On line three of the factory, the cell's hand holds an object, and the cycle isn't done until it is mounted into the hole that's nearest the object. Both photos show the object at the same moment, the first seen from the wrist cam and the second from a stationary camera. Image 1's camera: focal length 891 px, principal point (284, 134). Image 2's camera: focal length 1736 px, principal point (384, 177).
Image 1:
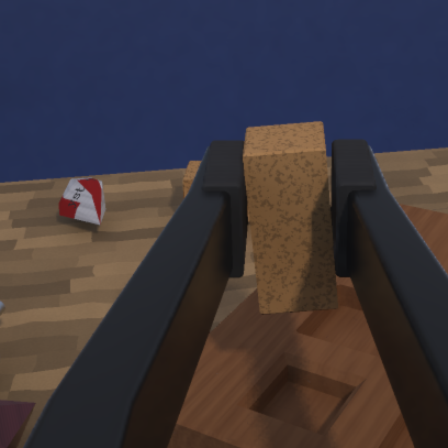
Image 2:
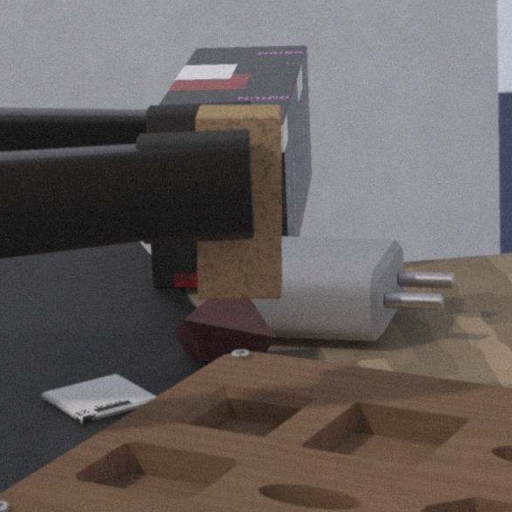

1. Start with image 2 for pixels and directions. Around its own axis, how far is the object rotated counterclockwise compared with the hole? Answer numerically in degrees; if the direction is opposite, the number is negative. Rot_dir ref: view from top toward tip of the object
+29
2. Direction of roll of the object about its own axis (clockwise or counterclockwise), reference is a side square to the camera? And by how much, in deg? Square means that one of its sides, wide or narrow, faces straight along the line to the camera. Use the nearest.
Clockwise, 2°
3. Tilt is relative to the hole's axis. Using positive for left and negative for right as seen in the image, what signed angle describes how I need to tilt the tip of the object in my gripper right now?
-2°
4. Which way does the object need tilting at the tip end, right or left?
Right
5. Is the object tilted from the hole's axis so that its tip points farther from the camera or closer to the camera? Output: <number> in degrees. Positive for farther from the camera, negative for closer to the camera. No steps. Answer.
-4
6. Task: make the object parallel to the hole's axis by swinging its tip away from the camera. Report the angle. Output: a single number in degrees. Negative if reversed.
+4
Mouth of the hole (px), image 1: (303, 391)
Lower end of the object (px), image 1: (298, 292)
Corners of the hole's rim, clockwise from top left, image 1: (287, 358), (356, 380), (320, 427), (248, 402)
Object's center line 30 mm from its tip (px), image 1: (287, 172)
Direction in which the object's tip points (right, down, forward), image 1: [0.09, 0.94, 0.34]
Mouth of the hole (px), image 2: (243, 409)
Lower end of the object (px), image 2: (240, 289)
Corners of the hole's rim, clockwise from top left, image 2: (181, 419), (227, 388), (304, 400), (260, 432)
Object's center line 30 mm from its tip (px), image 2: (239, 149)
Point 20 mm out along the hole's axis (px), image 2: (239, 321)
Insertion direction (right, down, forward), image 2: [0.03, 0.97, 0.24]
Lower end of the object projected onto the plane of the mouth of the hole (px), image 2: (246, 408)
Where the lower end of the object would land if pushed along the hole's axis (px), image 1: (300, 389)
